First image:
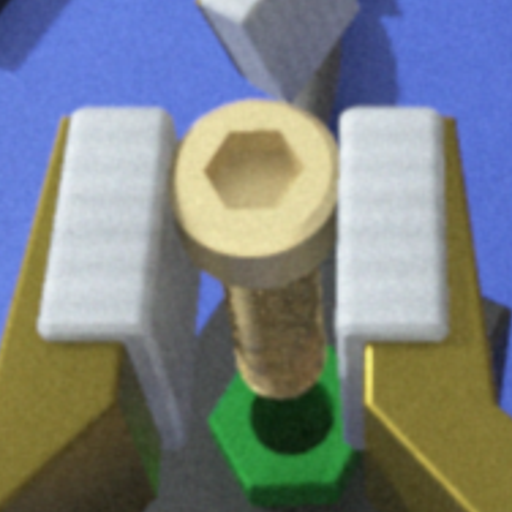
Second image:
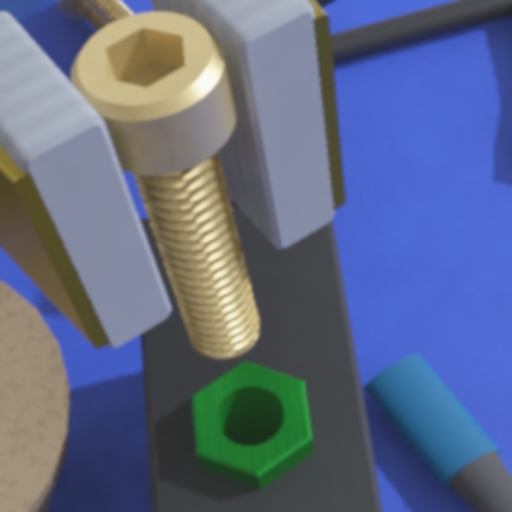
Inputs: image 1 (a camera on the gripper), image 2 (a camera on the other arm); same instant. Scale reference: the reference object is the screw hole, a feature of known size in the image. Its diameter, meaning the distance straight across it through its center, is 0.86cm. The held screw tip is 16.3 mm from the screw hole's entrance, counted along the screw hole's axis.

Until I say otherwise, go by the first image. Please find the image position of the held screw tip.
(282, 357)

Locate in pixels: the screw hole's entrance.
(292, 413)

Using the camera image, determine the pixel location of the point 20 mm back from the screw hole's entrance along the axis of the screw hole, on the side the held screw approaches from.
(281, 316)

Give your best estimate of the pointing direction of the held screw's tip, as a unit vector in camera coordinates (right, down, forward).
[0.00, 0.62, 0.79]

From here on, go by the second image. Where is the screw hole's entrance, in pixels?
(250, 415)

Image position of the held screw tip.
(225, 332)

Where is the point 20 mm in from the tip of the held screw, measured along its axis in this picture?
(186, 198)

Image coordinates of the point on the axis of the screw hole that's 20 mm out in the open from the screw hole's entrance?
(230, 325)

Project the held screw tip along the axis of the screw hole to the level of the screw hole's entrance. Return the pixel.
(242, 404)

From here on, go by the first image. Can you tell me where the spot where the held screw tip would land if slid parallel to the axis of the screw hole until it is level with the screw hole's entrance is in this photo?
(291, 433)

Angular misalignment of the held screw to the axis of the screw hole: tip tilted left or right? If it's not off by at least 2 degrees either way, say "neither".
neither

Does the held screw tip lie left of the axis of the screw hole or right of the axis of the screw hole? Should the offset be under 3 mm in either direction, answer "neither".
neither

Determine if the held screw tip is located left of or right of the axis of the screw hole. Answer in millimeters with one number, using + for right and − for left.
-0.3

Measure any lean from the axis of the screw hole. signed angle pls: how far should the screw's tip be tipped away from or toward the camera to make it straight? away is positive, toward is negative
-5°

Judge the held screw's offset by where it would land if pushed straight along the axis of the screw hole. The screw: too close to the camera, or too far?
Too close
